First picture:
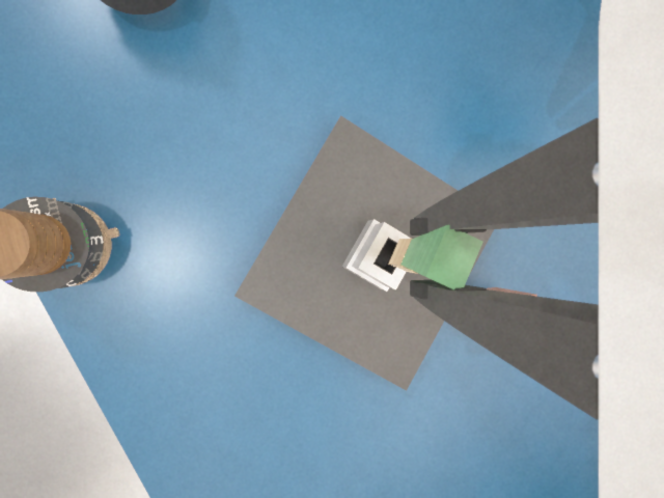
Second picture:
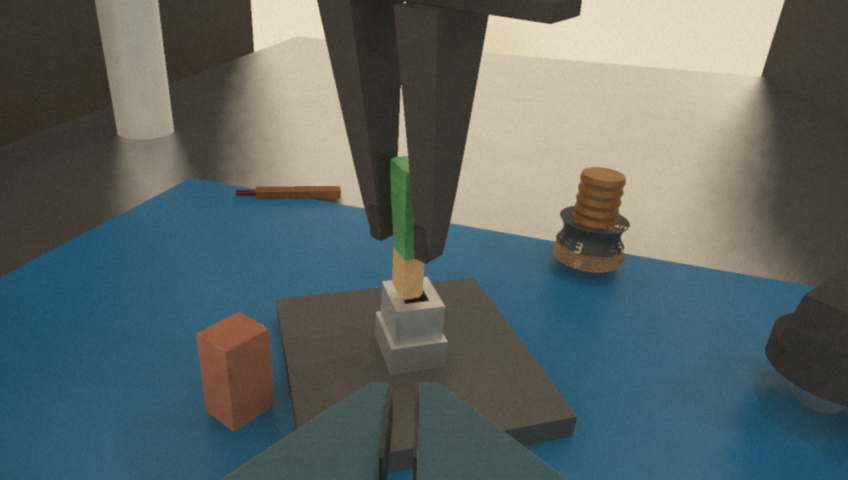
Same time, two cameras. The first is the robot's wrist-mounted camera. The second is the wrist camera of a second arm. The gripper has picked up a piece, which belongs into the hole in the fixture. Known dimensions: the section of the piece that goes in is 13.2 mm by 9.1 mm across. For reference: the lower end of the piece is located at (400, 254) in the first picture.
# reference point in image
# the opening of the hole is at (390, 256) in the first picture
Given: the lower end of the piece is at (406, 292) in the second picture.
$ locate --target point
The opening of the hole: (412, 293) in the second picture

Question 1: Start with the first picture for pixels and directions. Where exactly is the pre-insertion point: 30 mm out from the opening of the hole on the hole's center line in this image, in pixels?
(410, 257)
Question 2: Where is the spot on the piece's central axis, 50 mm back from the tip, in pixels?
(443, 258)
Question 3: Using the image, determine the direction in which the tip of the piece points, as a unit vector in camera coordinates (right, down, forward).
[-0.14, -0.01, 0.99]
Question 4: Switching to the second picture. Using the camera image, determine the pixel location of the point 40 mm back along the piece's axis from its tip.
(411, 209)
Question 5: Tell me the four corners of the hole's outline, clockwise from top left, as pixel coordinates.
(397, 286), (418, 284), (428, 300), (406, 303)
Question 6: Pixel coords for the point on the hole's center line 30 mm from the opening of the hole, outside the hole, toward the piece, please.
(416, 233)
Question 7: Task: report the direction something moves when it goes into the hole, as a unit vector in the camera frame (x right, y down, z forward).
[-0.06, 0.89, 0.45]
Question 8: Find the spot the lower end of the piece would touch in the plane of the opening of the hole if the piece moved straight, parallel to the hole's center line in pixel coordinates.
(406, 297)
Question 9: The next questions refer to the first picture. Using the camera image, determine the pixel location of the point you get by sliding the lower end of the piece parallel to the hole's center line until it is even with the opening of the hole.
(399, 254)
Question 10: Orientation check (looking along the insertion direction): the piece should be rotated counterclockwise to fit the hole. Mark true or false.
False
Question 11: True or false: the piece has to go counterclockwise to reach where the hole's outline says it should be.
False.
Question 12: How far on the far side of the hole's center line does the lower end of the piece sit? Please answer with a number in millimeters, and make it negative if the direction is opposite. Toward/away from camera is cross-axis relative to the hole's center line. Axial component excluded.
4.5
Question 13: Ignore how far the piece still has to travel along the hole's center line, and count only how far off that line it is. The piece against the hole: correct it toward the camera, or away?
toward the camera
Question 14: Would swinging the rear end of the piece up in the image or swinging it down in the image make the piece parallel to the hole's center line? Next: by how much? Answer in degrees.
0°
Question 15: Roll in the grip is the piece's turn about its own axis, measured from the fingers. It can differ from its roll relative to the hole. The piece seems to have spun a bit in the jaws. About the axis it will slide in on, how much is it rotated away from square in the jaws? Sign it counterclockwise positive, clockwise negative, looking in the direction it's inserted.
-24°
